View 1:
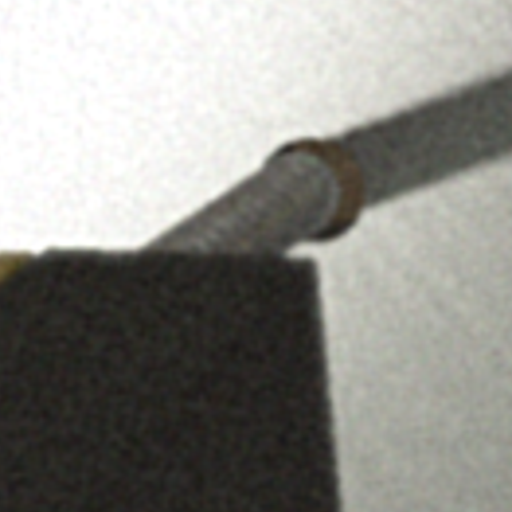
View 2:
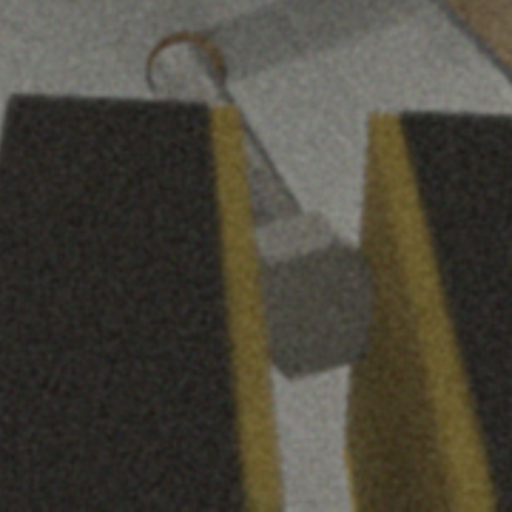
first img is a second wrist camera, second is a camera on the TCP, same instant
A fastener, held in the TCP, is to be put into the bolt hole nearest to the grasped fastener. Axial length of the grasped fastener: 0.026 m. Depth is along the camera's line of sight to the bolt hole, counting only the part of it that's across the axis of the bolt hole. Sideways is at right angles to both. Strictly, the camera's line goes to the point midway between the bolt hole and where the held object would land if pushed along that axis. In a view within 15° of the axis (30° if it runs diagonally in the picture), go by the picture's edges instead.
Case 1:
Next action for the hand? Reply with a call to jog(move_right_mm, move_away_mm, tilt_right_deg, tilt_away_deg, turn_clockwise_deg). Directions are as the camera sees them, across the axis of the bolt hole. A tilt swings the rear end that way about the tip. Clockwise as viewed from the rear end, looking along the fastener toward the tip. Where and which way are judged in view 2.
jog(0.3, 0.1, -8, 3, 0)
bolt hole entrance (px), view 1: x=311, y=191
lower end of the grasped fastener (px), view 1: x=296, y=193
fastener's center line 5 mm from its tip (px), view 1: x=226, y=242
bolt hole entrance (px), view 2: x=186, y=70
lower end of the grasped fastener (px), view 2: x=180, y=72
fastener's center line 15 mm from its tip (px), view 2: x=247, y=192
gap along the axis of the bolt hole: 0 mm
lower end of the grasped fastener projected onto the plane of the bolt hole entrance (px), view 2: x=180, y=69
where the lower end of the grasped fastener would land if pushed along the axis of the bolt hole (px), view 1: x=302, y=189
